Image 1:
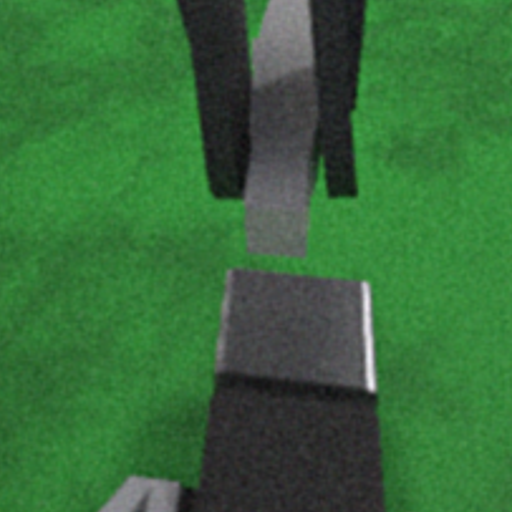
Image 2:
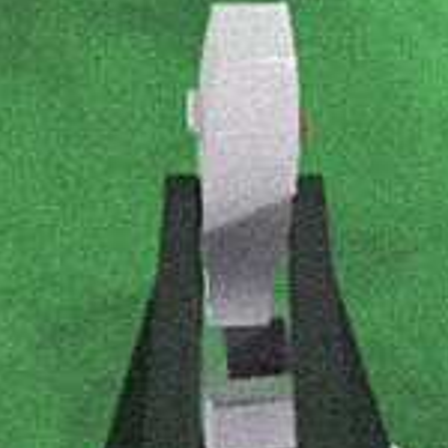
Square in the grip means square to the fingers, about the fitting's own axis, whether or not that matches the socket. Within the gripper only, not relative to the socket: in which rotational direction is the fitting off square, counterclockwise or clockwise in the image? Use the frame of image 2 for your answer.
Counterclockwise
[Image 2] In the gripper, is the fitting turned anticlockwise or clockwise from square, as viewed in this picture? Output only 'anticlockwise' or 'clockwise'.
anticlockwise
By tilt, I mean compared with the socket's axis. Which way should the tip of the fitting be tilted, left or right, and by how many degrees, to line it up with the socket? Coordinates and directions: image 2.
Right, 1.7 degrees
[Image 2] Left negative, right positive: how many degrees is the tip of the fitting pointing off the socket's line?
-1.7°
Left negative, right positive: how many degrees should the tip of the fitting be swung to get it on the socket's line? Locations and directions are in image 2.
1.7°
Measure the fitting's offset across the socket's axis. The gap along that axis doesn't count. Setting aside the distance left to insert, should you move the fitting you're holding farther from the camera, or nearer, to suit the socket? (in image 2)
Farther
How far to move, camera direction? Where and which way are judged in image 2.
0.7 mm away from the camera.
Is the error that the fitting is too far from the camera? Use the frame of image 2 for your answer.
No
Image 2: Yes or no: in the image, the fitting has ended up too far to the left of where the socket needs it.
Yes
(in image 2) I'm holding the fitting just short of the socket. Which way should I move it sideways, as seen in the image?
Right.
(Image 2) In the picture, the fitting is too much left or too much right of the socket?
Too much left
